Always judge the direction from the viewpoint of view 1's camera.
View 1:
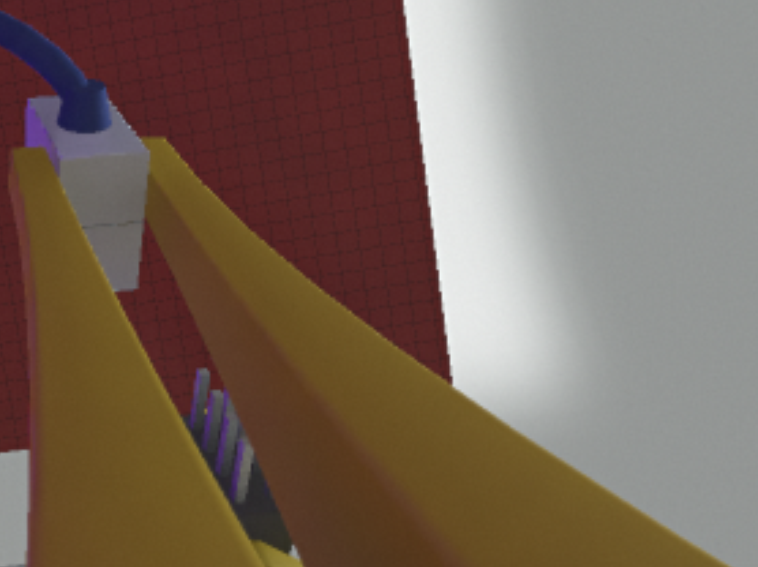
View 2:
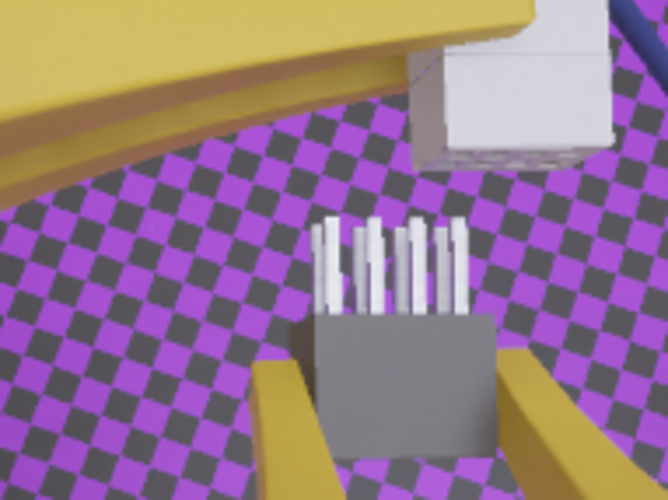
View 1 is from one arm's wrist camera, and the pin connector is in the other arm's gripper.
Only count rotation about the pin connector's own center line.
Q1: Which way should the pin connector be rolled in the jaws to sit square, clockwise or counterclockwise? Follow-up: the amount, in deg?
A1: clockwise, 5°
